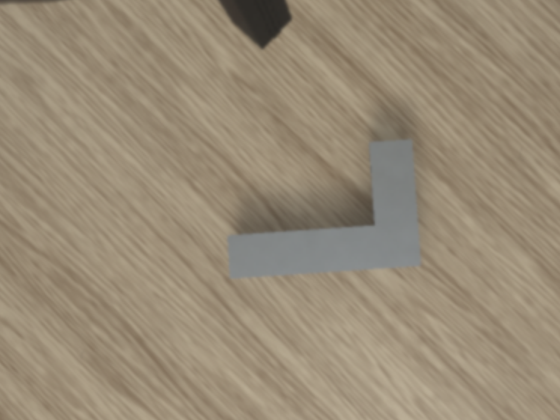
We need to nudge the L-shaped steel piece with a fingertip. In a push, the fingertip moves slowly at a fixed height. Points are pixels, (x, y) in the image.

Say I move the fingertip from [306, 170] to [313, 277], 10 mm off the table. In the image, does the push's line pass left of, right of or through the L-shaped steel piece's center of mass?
Left of it

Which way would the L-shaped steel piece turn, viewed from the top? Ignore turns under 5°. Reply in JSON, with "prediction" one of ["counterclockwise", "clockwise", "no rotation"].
{"prediction": "counterclockwise"}
